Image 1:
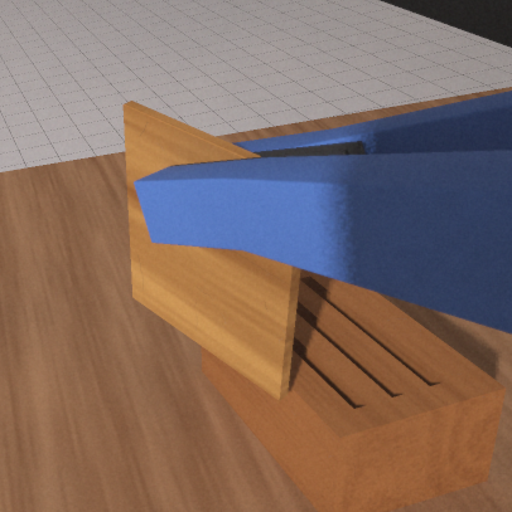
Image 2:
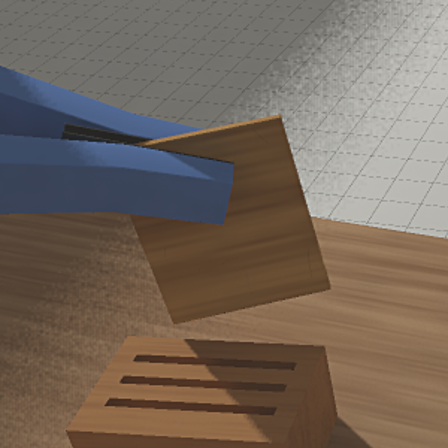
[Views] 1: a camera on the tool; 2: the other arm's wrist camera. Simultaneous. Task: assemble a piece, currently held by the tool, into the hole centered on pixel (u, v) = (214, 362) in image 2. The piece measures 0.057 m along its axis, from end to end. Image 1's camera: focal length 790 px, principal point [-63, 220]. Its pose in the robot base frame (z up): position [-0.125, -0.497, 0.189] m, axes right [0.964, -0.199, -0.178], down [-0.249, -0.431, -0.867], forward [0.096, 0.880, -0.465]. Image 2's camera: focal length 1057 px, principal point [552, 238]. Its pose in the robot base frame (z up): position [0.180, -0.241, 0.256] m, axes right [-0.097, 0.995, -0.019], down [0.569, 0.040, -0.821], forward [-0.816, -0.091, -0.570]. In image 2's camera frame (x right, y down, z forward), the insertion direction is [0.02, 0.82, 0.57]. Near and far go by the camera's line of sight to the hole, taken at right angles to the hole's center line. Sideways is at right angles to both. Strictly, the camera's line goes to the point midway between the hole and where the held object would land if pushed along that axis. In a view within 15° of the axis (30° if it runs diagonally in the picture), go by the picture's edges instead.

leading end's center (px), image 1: [203, 342]
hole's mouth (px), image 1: [295, 344]
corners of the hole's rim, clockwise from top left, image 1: [237, 296], [248, 293], [367, 405], [353, 408]
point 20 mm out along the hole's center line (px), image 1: [298, 274]
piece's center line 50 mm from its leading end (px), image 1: [206, 165]
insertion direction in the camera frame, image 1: [0.18, 0.87, 0.46]
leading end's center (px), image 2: [253, 304]
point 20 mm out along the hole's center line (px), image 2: [199, 306]
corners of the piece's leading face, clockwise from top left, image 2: [174, 320], [330, 285], [331, 289], [173, 325]
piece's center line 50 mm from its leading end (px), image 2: [201, 155]
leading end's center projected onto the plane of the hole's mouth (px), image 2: [255, 315]
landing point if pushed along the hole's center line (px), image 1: [203, 356]
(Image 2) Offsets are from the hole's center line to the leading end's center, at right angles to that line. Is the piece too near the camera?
No
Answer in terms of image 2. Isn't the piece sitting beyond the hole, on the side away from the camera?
Yes
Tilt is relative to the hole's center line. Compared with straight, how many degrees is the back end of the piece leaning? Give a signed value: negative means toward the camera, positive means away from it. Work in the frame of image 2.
+4°
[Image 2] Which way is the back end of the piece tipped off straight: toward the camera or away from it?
The back end is tipped away from the camera.
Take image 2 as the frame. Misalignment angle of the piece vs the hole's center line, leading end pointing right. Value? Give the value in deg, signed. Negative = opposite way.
5
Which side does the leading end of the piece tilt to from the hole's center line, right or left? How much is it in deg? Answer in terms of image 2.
right, 5°
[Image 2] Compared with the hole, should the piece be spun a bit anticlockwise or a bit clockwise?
clockwise
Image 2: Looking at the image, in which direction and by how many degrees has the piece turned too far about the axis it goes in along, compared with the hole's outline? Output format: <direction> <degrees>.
counterclockwise 18
